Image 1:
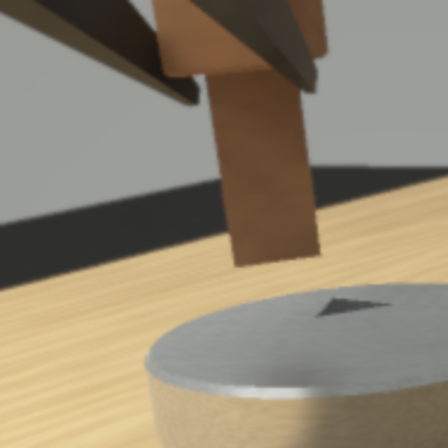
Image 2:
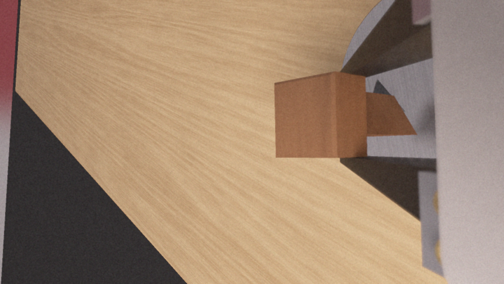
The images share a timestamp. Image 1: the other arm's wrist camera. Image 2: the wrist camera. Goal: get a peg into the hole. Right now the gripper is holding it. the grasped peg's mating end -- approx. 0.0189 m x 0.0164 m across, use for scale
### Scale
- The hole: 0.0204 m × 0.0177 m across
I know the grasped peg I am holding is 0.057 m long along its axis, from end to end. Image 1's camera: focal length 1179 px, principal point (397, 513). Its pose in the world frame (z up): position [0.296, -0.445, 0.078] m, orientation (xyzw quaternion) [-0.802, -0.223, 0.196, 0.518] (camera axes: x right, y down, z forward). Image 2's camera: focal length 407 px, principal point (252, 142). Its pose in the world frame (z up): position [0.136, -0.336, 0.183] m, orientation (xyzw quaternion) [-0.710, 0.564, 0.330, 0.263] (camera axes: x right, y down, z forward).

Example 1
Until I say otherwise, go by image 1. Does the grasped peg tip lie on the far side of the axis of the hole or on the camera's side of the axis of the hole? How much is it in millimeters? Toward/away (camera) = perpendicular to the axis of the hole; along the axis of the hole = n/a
Camera's side, 9 mm

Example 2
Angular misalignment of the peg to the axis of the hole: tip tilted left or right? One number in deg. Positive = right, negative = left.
1.0

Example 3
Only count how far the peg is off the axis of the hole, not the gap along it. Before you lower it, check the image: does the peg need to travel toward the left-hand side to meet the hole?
No

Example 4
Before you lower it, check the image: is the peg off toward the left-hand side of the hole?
Yes

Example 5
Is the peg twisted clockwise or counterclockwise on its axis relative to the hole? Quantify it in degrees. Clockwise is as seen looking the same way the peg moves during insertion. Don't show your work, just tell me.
Clockwise, 9.8°
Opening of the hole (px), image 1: (348, 305)
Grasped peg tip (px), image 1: (275, 257)
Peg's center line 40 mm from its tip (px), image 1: (248, 64)
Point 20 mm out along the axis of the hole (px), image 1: (340, 218)
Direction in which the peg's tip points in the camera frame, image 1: [0.10, 0.91, 0.41]
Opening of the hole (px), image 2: (381, 104)
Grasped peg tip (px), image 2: (394, 122)
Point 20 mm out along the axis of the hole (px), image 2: (355, 101)
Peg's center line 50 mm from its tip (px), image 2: (315, 118)
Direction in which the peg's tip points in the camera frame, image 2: [0.75, -0.01, 0.66]
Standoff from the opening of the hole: 14 mm
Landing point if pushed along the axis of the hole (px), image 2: (412, 123)
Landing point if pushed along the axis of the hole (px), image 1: (283, 321)

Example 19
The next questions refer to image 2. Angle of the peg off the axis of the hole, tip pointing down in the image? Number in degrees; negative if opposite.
-0.2
